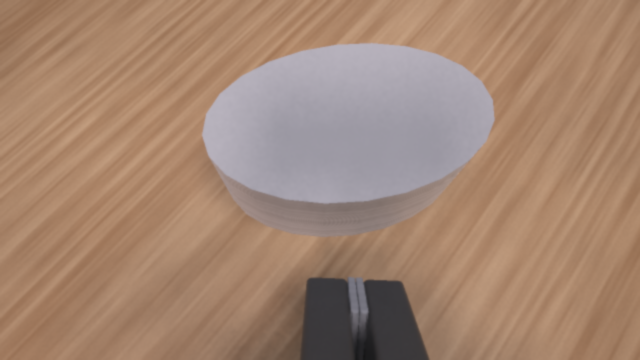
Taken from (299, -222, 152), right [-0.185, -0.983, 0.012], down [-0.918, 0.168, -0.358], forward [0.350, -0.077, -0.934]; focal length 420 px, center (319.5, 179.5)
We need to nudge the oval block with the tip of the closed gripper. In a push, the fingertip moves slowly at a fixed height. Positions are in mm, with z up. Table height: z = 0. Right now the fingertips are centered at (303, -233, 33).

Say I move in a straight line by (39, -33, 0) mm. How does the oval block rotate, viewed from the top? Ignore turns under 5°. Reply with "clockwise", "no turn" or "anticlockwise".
anticlockwise

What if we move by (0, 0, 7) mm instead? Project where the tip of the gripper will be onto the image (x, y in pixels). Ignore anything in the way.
(354, 314)

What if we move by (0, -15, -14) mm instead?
(395, 308)
